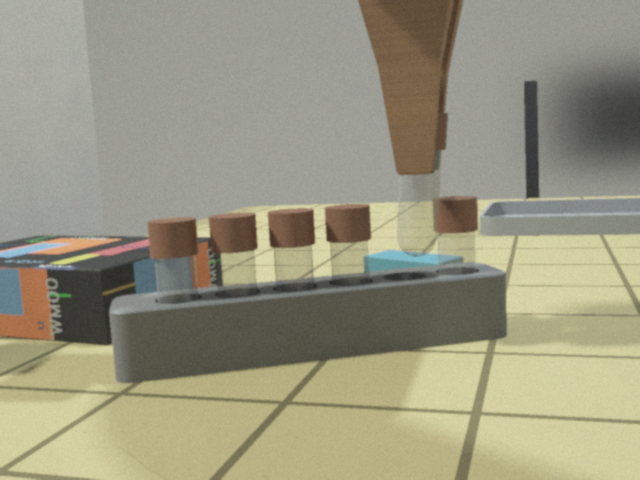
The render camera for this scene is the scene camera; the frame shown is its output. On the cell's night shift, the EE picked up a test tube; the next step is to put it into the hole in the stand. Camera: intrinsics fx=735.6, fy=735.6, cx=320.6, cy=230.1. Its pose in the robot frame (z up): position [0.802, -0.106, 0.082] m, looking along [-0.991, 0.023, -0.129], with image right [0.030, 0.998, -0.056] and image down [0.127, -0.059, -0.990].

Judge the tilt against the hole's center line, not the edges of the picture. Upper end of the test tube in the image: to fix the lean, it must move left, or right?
left
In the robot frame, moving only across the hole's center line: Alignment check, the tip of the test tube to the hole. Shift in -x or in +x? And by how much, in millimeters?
-x, 16.5 mm
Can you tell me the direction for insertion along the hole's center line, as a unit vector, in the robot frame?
[0.00, 0.00, -1.00]
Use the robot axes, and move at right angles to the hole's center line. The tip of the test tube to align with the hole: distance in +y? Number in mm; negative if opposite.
-2.0
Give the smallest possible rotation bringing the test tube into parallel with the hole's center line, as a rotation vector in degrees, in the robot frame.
[5, -2, 0]
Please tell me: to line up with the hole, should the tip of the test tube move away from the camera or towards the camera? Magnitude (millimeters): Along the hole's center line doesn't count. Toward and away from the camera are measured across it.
Away, 16.1 mm
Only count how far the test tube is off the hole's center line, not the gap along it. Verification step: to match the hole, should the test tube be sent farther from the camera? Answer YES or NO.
YES
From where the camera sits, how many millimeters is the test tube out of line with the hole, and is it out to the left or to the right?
4.3 mm, to the right
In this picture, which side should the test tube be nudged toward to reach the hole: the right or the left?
It should be nudged toward the left.
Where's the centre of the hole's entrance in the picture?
[404, 276]
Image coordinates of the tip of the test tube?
[415, 255]
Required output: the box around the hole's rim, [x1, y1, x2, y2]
[383, 272, 427, 280]
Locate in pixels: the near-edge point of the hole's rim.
[404, 280]
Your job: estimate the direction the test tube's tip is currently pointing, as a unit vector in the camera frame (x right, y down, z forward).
[-0.03, 0.99, 0.16]
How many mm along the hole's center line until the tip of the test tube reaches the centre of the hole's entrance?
10.7 mm
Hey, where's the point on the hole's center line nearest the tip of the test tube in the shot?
[403, 249]
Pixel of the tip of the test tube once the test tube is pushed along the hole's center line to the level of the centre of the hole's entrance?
[416, 284]
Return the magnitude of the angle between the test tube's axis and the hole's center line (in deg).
5 degrees
